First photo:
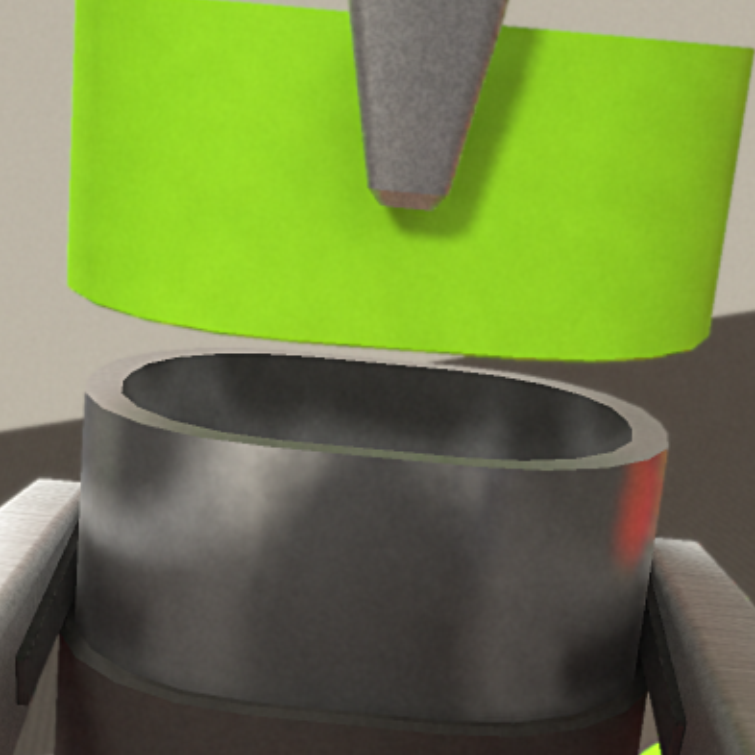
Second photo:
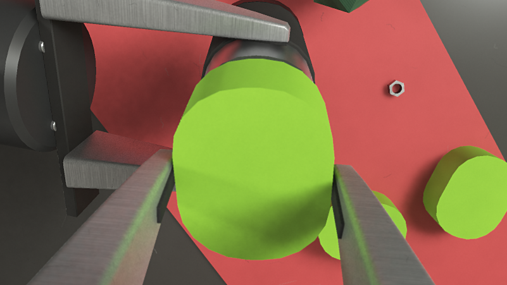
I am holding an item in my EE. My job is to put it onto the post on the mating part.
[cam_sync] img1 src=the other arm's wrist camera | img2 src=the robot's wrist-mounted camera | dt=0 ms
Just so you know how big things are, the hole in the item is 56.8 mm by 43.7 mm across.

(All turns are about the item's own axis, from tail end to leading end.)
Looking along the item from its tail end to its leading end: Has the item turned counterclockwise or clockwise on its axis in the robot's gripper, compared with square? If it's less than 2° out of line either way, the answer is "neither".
Counterclockwise
